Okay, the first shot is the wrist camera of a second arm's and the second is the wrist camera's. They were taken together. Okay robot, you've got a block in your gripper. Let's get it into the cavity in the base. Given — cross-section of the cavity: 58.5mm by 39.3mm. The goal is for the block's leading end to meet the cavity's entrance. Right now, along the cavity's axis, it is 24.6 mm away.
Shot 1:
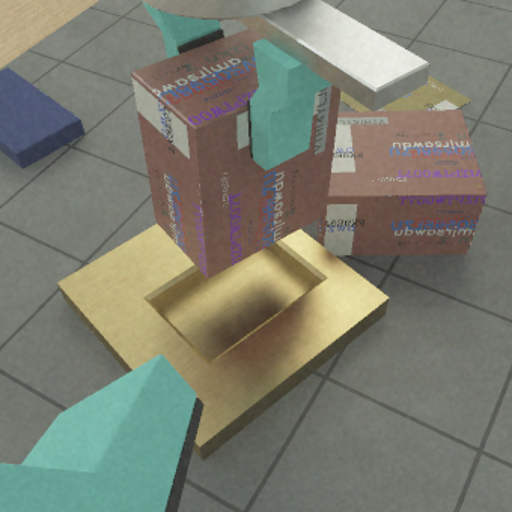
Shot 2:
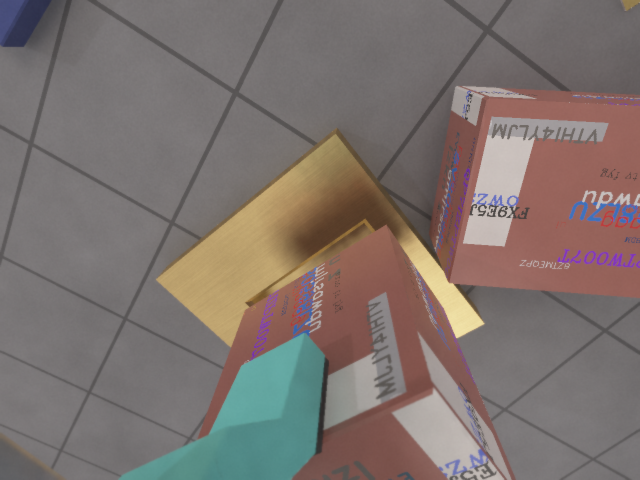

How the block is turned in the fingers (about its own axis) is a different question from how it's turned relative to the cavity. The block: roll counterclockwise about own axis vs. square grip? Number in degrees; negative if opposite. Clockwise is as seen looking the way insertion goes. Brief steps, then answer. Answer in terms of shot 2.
Across its leading end, its midline runs from (279, 343) to (414, 268)
Square in the fingers, that would run from (279, 343) to (414, 268)
So it's rolled about 0°
Answer: 0
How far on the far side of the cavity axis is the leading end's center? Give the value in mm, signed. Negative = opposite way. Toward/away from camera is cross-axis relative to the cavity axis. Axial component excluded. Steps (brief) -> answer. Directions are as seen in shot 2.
Shot 2: leading end at (343, 308), cavity at (335, 300)
Shot 1: leading end at (241, 219), cavity at (236, 287)
Let g be the gap along the axis, d the offset away from shot 2's camera, and s the offset to the right in shot 2
s ≈ 3.1 mm
In shot 2 it looks 2.4 mm out along the axis: 0.57 g + 0.82 d - 0.01 s = 2.4
In shot 1 it looks 26.1 mm out along the axis: 0.63 g - 0.78 d - 0.08 s = 26.1
Solving: g = 24.5 mm, d = -14.0 mm
Answer: -14.0
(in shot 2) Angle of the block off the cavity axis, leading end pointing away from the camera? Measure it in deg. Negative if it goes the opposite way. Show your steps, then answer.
Leading end at (343, 308)
50 mm back along its center line: (345, 440)
If it were straight, that would be at (336, 443)
The difference has a component of 3.6 px closer to the camera
At about 3.07 px/mm, that's 3.6 / 3.07 = 1.2 mm
Its tail end leans asin(1.2 / 50) = 1° that way, so its leading end points farther from the camera
Answer: +1
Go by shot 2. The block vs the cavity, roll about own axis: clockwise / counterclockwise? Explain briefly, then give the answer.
Across its leading end, its midline runs from (279, 343) to (414, 268)
Matched to the cavity, that would run from (282, 347) to (411, 264)
So it's rolled about 4° clockwise
Answer: Clockwise
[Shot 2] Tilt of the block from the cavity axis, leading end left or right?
Left
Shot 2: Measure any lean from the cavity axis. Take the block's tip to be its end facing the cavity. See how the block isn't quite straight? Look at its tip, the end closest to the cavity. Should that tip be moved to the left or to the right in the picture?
Right
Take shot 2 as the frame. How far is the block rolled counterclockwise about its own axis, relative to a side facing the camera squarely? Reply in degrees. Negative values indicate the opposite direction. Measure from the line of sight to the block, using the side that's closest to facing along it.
+33
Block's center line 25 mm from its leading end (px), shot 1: (240, 169)
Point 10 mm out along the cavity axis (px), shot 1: (234, 271)
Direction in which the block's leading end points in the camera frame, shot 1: [0.00, 0.64, 0.77]
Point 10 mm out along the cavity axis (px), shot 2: (333, 315)
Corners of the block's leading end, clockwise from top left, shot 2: (247, 309), (385, 226), (441, 306), (308, 375)
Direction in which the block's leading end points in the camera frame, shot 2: [0.04, -0.42, 0.91]
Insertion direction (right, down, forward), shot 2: [0.08, -0.44, 0.90]
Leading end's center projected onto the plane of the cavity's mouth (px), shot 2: (344, 270)
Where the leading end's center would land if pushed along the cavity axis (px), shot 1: (244, 261)
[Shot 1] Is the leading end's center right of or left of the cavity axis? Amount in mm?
4.3 mm right
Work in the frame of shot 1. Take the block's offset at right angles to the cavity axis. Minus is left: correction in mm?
-4.3 mm
